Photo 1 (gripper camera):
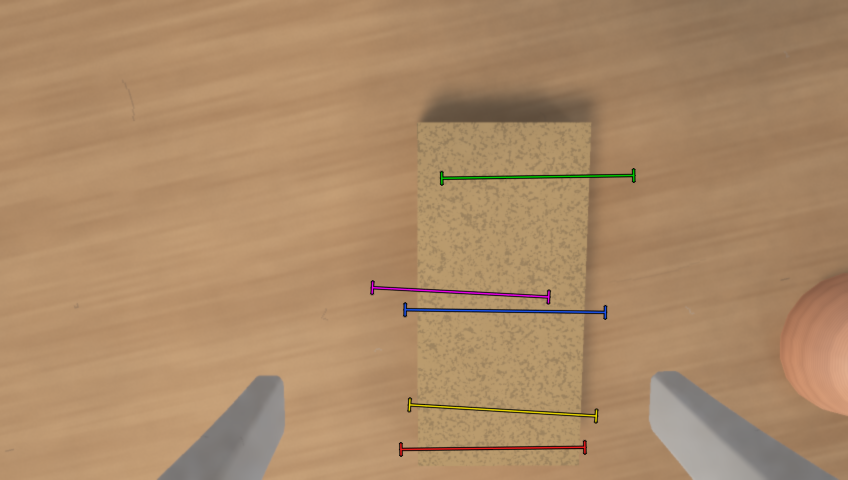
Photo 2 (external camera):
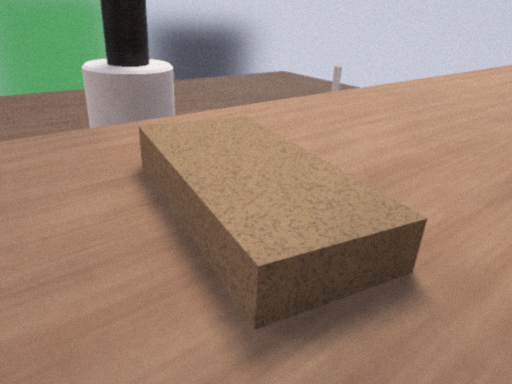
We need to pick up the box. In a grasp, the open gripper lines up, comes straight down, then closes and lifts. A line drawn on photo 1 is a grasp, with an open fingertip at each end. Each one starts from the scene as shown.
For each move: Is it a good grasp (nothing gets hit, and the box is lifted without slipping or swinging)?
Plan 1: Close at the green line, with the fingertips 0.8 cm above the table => No.
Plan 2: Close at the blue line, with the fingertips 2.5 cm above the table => No.
